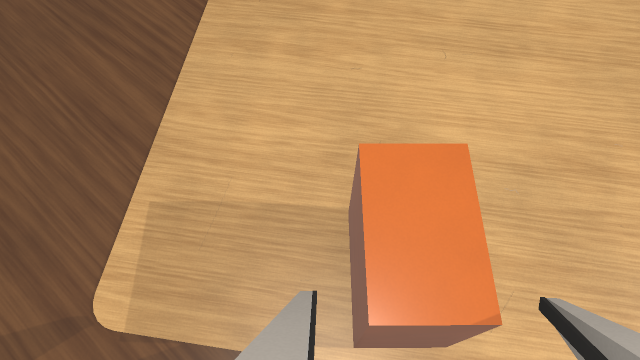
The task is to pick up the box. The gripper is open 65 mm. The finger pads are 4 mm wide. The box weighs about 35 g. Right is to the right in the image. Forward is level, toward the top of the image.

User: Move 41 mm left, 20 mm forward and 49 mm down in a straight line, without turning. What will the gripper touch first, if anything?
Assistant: The box
